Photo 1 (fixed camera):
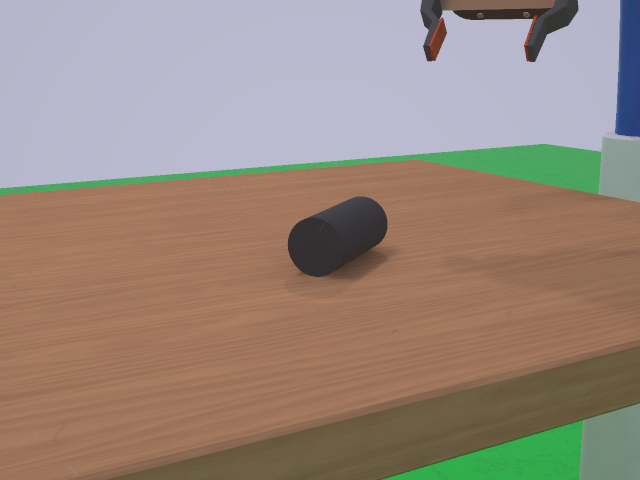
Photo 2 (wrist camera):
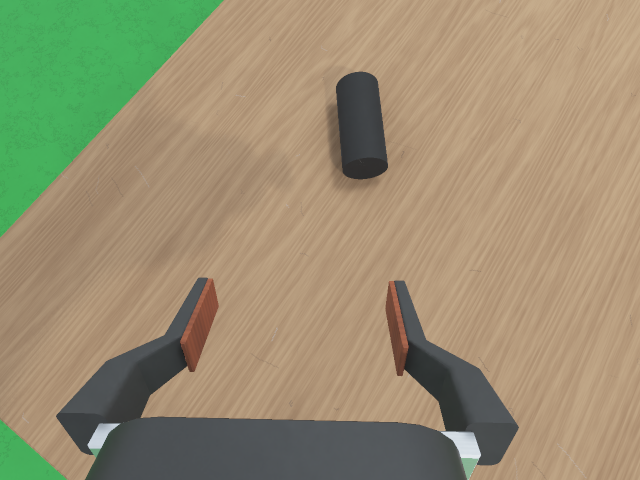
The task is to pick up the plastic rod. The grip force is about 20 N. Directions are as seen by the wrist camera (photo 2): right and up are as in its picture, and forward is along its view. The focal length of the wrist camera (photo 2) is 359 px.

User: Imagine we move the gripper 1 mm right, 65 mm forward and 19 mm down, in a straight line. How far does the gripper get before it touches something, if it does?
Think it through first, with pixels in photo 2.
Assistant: Path of the gripper's tip: [301, 293] to [309, 310]
Height above the table: 116 mm to 49 mm
Nothing is in the way.
Answer: All the way

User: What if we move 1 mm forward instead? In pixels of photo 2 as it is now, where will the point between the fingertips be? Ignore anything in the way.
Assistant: [302, 292]

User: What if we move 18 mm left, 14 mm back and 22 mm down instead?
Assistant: [245, 366]

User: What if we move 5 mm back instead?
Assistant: [299, 295]

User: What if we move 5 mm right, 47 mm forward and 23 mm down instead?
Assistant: [314, 325]

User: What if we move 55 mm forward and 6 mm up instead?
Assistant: [306, 266]

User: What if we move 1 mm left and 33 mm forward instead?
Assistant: [302, 282]

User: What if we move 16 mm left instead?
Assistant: [257, 293]

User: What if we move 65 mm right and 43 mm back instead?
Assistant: [545, 318]
